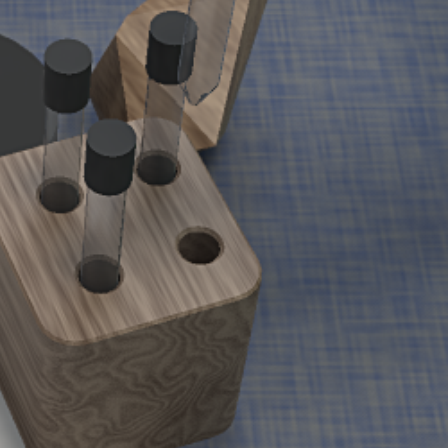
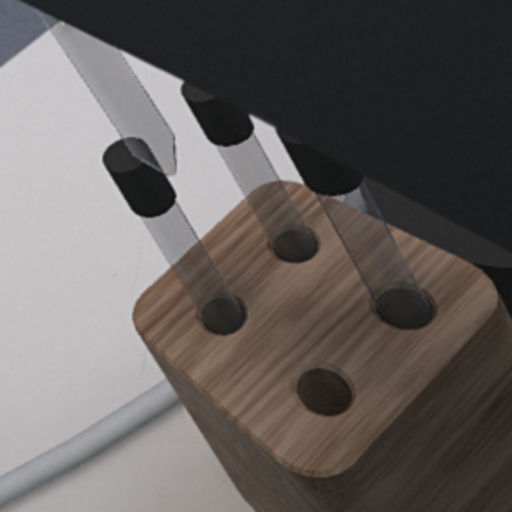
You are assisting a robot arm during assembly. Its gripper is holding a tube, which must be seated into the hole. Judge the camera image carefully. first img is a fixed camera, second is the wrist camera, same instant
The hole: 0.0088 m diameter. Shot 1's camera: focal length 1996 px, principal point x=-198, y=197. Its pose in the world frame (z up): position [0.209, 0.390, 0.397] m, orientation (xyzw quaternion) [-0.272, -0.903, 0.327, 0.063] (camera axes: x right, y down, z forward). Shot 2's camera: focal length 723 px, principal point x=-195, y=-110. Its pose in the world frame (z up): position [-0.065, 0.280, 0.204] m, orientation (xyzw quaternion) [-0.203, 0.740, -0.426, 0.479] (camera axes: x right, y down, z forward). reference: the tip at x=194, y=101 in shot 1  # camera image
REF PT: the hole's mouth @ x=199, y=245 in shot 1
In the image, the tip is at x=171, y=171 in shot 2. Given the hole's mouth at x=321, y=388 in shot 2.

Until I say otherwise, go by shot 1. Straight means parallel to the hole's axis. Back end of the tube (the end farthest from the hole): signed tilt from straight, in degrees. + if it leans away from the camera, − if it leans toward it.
-2°

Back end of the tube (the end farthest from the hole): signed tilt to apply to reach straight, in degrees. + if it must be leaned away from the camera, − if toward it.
2°

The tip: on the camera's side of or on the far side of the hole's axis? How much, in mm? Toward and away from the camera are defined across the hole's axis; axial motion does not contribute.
4 mm to the camera's side

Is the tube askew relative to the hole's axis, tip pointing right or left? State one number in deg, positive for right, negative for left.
-2

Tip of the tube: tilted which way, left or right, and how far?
2° to the left

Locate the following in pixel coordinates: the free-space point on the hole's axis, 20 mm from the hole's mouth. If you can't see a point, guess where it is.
x=208, y=186

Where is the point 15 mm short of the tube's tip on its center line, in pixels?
x=203, y=51

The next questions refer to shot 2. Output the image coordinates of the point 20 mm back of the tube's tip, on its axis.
x=116, y=88

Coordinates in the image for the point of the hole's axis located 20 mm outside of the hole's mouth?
x=275, y=309

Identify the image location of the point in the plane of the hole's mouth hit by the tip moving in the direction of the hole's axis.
x=287, y=367

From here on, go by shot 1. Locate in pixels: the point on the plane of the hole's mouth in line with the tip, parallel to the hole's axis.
x=173, y=256
